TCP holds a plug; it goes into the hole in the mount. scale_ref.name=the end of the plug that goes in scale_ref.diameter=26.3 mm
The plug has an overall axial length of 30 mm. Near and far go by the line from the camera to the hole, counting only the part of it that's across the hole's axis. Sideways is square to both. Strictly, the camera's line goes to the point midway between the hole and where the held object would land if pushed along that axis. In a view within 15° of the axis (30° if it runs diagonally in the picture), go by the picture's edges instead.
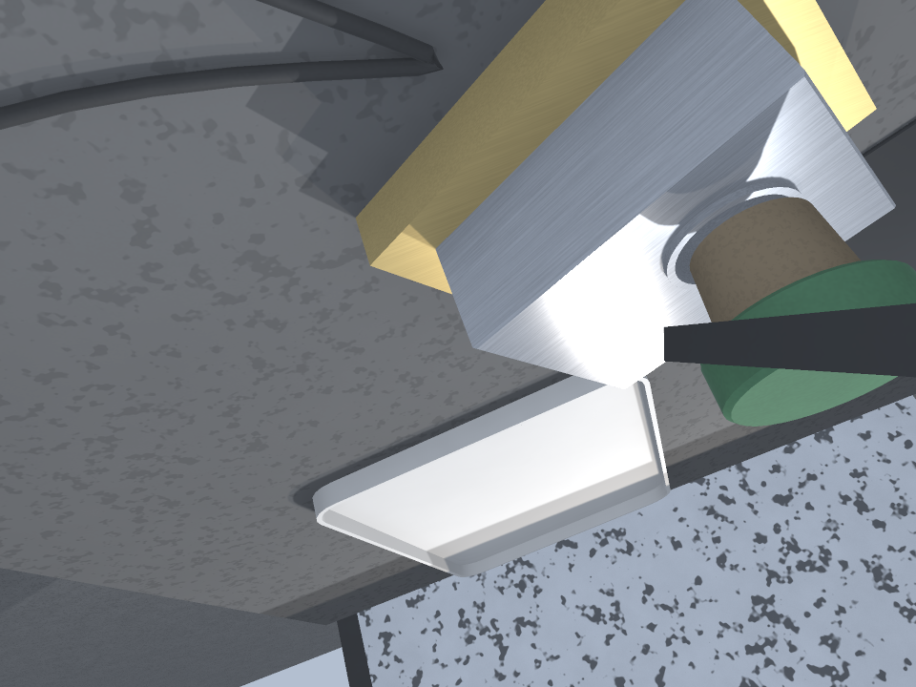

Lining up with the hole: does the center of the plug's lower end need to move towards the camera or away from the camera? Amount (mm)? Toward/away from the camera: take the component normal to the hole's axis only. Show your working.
Leading end at x=751, y=243, hole at x=734, y=242
Gap along the axis ≈ 9.1 mm
Pushed straight in, it lands at x=726, y=209
Its miss has a component of 31.8 px towards the camera
Scale that way ≈ 2.38 px/mm
Offset = 31.8 / 2.38 = 13.4 mm
So: away, 13.4 mm
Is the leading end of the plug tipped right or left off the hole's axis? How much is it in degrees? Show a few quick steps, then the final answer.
Leading end at x=751, y=243
30 mm back along its center line: x=833, y=378
If it were straight, that would be at x=845, y=373
The difference has a component of 12.8 px left
At about 6.62 px/mm, that's 12.8 / 6.62 = 1.9 mm
Its tail end leans asin(1.9 / 30) = 4° that way, so its leading end points right
So: right, 4°
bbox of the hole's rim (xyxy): [675, 194, 796, 284]
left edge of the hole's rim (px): x=679, y=278
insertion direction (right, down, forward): [-0.29, -0.80, 0.52]
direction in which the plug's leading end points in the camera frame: [-0.24, -0.83, 0.50]
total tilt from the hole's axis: 4°
